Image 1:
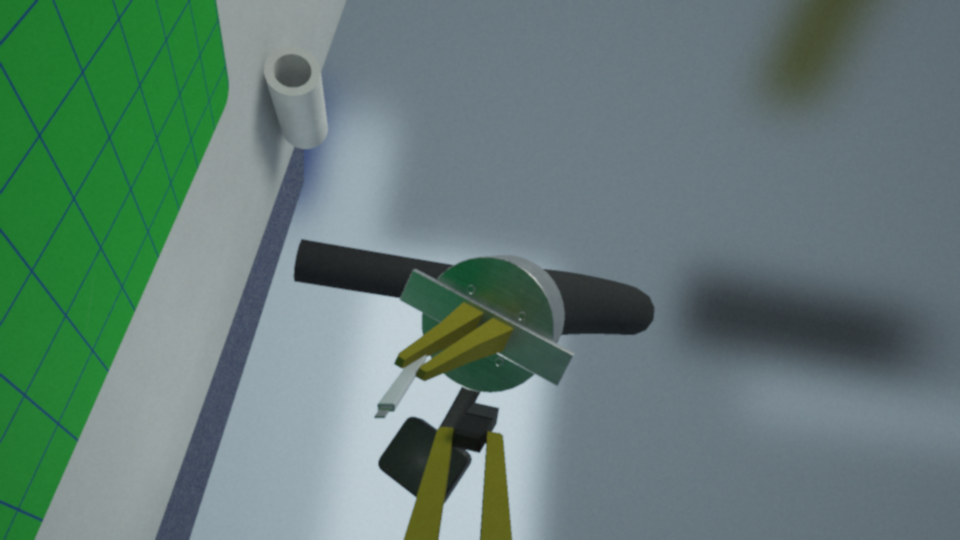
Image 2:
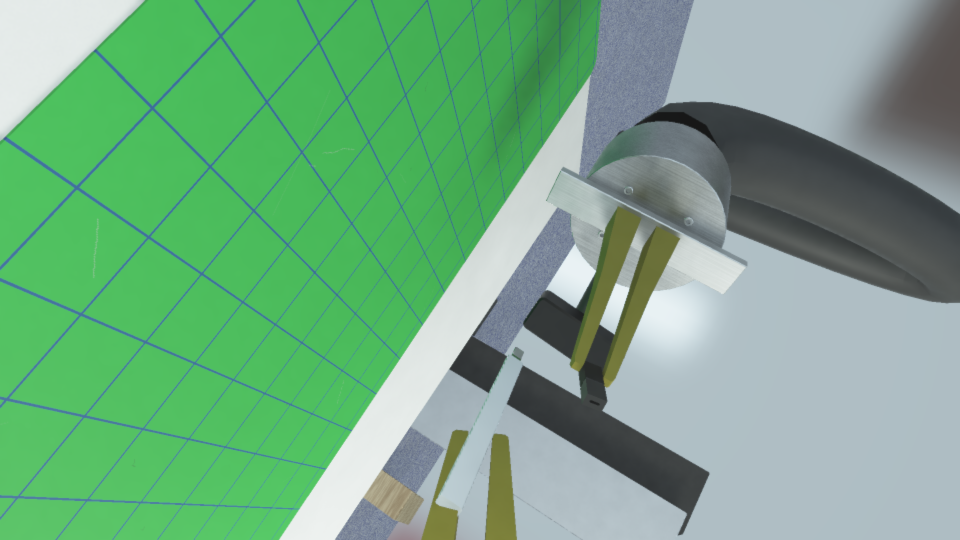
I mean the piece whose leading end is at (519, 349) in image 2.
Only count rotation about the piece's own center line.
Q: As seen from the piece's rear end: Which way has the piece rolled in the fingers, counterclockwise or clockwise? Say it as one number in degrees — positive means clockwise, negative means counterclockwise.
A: 26

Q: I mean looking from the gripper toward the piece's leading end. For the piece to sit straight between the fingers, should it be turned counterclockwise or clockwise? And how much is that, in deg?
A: 26° counterclockwise
